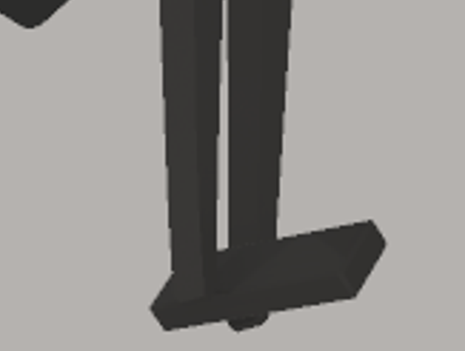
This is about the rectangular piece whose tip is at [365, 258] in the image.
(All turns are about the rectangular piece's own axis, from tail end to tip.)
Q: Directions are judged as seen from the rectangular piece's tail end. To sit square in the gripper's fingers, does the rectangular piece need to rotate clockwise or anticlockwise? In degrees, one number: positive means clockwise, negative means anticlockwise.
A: +31
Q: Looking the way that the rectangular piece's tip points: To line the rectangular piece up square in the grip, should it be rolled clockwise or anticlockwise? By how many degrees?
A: clockwise, 31°
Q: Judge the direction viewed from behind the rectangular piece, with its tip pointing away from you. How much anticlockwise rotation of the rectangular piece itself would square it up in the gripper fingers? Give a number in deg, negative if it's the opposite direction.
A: -31
